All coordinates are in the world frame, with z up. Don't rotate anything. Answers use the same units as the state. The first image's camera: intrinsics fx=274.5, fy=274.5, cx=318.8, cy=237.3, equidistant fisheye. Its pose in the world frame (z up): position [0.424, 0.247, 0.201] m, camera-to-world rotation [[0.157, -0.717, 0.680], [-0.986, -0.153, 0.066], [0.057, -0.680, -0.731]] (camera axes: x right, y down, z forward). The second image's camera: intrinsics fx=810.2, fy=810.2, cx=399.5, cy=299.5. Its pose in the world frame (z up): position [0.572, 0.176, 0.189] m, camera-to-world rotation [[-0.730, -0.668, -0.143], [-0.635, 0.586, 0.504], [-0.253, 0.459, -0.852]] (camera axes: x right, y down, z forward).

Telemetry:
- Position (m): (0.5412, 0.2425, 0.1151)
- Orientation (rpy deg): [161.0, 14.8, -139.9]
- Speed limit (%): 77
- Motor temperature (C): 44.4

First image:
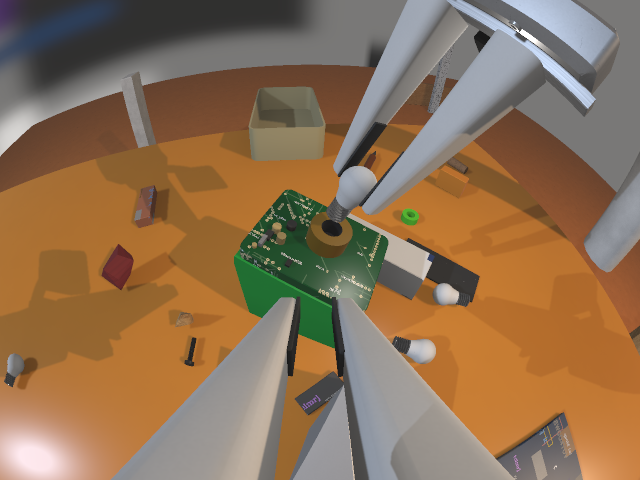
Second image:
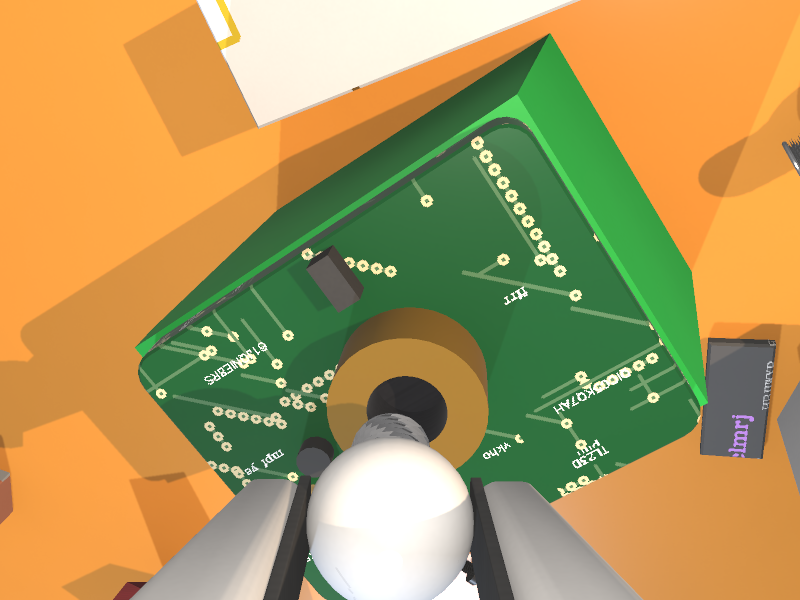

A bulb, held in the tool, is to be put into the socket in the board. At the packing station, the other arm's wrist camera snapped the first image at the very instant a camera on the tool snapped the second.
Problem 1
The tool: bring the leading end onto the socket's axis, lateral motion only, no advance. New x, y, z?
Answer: (0.5405, 0.2410, 0.1147)
